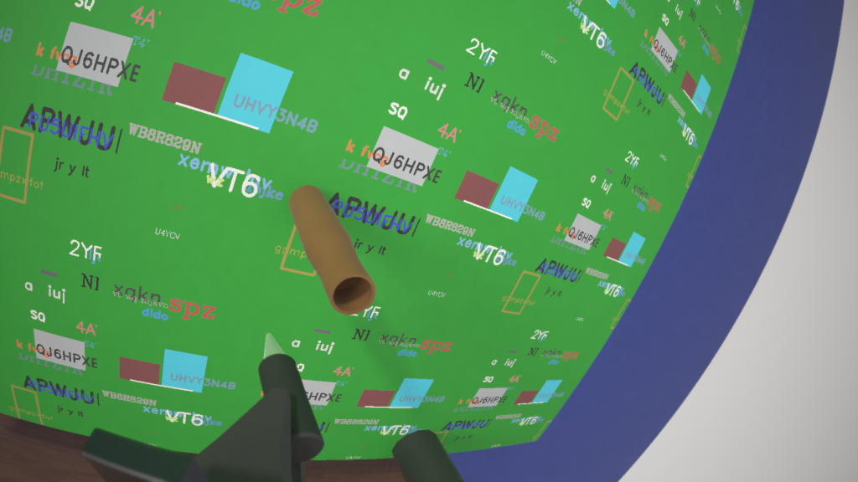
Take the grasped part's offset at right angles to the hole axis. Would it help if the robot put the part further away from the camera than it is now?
Yes
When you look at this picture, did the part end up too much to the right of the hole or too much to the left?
left
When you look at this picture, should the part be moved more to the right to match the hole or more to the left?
right
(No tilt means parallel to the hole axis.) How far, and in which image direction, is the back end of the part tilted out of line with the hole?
2° to the right
